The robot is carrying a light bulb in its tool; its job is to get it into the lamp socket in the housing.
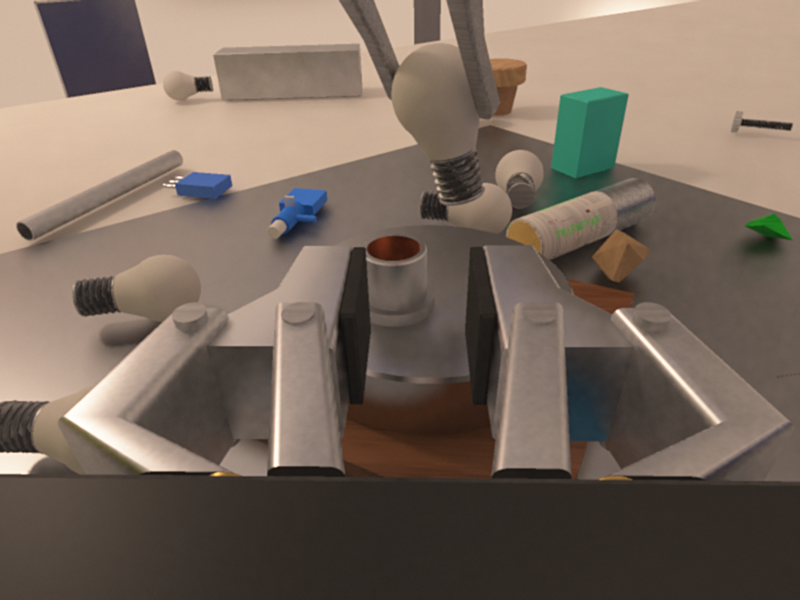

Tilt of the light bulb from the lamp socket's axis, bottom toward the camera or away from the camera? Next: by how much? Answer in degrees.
1.7° toward

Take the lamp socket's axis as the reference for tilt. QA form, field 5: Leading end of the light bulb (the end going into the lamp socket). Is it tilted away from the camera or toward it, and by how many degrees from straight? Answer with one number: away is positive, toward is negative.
-1.7°

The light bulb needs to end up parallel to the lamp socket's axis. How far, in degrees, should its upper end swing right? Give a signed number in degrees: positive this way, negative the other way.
14.5

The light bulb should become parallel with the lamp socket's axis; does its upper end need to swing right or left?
Right

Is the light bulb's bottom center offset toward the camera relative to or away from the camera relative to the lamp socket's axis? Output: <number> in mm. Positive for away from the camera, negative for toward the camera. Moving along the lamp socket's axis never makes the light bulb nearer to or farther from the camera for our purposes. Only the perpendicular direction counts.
12.7

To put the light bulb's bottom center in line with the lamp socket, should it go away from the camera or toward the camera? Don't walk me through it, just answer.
Toward
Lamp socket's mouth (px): [393, 247]
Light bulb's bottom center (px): [462, 196]
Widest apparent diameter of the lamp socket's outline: 54 px
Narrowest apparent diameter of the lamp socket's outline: 25 px
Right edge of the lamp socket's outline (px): [420, 247]
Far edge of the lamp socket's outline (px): [395, 235]
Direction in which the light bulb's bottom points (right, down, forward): [0.27, 0.82, 0.50]
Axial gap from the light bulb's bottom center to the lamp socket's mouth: 7.9 mm
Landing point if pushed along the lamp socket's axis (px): [461, 224]
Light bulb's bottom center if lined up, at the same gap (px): [392, 217]
